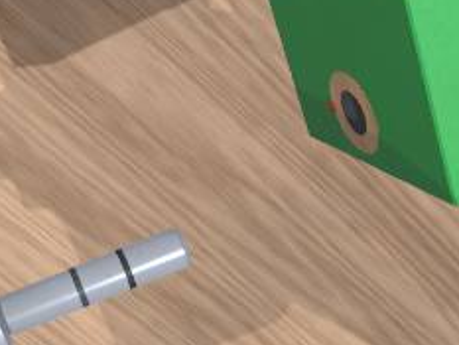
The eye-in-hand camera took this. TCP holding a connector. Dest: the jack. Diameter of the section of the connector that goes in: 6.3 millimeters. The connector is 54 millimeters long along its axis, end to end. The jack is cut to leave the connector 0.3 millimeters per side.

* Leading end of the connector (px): (185, 245)
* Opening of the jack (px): (353, 113)
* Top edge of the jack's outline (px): (343, 90)
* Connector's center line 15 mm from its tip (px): (91, 282)
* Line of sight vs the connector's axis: 82°
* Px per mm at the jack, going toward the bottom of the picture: 7.0
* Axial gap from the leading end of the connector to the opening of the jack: 2.9 cm
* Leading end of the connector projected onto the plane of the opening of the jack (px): (368, 164)
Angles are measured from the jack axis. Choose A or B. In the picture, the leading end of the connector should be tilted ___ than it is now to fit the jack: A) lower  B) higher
B
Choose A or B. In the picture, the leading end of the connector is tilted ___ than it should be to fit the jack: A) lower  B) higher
A
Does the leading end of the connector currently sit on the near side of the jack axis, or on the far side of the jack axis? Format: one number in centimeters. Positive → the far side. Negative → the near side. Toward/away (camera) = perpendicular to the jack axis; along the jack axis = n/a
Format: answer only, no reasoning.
0.3
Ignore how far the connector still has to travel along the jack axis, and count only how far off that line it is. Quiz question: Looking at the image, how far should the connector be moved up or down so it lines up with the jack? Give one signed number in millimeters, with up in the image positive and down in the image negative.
+8 mm
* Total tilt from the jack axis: 2°
